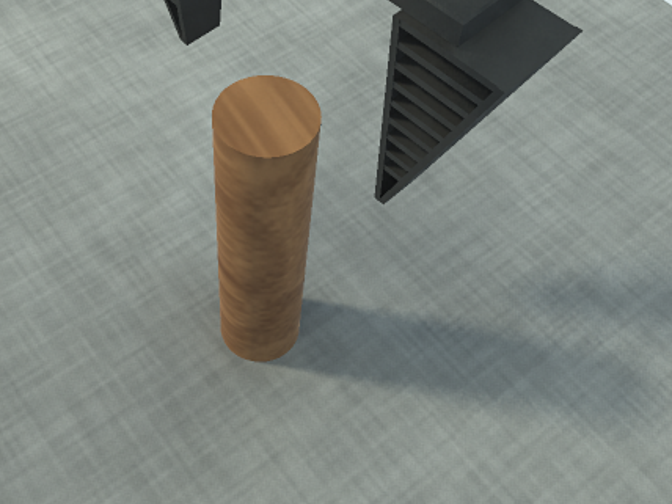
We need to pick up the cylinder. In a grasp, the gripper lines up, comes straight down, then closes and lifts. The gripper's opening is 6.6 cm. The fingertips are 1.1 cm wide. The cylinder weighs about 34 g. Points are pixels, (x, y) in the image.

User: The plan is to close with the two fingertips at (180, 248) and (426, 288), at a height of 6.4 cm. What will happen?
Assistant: A finger catches its edge, and pushes it aside.
